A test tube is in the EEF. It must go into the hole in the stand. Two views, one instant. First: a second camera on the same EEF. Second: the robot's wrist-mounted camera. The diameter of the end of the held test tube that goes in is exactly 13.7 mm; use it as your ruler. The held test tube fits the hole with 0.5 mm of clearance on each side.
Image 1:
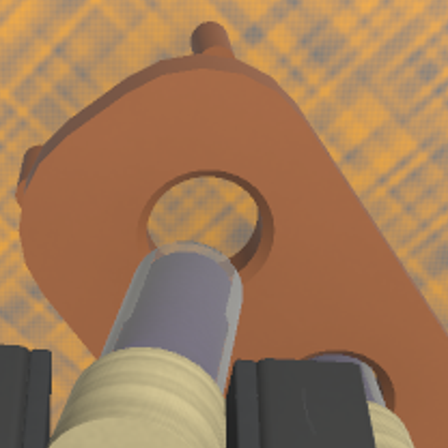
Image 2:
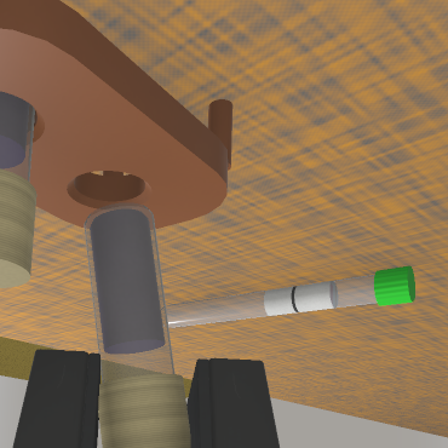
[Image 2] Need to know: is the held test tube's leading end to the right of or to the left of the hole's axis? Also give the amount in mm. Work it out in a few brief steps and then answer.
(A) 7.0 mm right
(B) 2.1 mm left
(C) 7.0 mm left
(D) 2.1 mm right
Leading end at (118, 216), hole at (109, 191)
Gap along the axis ≈ 7.3 mm
Pushed straight in, it lands at (120, 181)
Its miss has a component of 10.3 px right
Scale that way ≈ 4.97 px/mm
Offset = 10.3 / 4.97 = 2.1 mm
=> D
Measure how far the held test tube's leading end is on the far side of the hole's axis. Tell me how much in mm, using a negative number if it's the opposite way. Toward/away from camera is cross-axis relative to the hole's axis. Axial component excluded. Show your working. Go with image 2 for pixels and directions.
Image 2: leading end at (118, 216), hole at (109, 191)
Image 1: leading end at (187, 289), hole at (204, 235)
Let g be the gap along the axis, d the offset away from image 2's camera, and s the offset to the right in image 2
s ≈ 2.1 mm
In image 2 it looks 4.6 mm out along the axis: 0.9 g + 0.44 d = 4.6
In image 1 it looks 6.2 mm out along the axis: 0.38 g - 0.89 d - 0.25 s = 6.2
Solving: g = 7.3 mm, d = -4.4 mm
=> -4.4
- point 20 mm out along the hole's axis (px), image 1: (215, 302)
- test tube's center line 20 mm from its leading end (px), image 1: (165, 361)
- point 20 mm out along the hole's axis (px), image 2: (103, 285)
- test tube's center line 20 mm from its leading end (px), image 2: (130, 315)
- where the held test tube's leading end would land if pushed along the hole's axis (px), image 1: (184, 266)
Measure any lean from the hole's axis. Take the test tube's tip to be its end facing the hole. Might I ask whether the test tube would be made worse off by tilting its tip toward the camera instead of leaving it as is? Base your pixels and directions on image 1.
No
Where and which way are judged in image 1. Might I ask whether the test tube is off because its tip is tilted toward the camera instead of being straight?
No
